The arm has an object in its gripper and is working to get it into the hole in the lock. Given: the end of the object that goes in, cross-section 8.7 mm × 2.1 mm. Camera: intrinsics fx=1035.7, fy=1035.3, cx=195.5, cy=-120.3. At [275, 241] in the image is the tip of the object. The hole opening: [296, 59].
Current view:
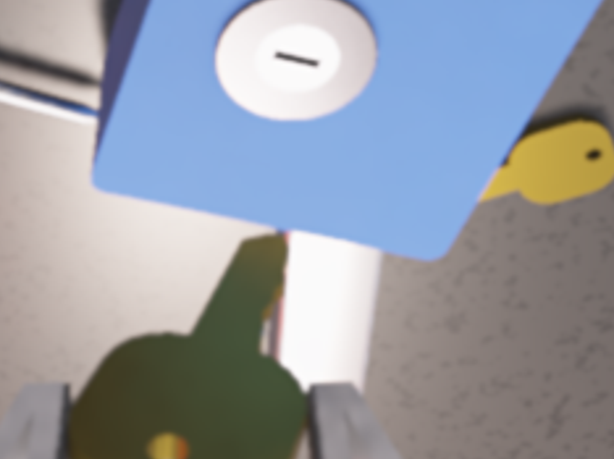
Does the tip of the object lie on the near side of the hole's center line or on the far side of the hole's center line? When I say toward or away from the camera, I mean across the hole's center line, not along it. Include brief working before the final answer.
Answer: Leading end at [275, 241], hole at [296, 59]
Gap along the axis ≈ 41.6 mm
Pushed straight in, it lands at [258, 52]
Its miss has a component of 10.6 px to the near side
Scale that way ≈ 4.39 px/mm
Offset = 10.6 / 4.39 = 2.4 mm
So: near side
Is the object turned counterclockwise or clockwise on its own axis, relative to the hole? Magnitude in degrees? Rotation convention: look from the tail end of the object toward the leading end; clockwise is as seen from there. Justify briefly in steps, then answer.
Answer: Across its leading end, its midline runs from [267, 239] to [284, 243]
Matched to the hole, that would run from [267, 236] to [284, 245]
So it's rolled about 17° counterclockwise
So: 17 degrees counterclockwise
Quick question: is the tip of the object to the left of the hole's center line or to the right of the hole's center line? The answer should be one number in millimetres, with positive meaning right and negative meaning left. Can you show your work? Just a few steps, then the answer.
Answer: Leading end at [275, 241], hole at [296, 59]
Gap along the axis ≈ 41.6 mm
Pushed straight in, it lands at [258, 52]
Its miss has a component of 37.8 px left
Scale that way ≈ 5.65 px/mm
Offset = 37.8 / 5.65 = 6.7 mm
So: -6.7
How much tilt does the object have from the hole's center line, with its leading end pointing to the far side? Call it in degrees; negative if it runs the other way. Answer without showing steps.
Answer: +23
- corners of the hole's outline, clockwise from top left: [275, 48], [323, 59], [318, 70], [270, 58]
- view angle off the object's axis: 31 degrees
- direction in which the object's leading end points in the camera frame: [0.31, -0.16, 0.94]
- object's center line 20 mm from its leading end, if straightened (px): [287, 369]
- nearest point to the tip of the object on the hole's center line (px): [323, 248]
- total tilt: 27 degrees
